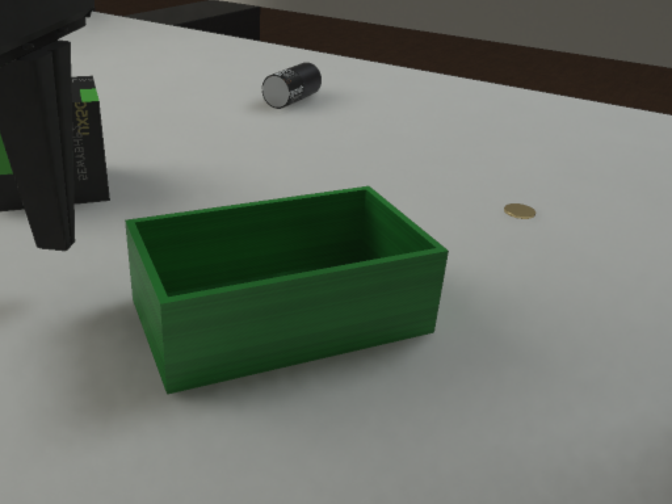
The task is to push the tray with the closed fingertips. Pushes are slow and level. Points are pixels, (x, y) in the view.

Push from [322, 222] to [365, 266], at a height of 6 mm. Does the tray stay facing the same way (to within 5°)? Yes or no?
No
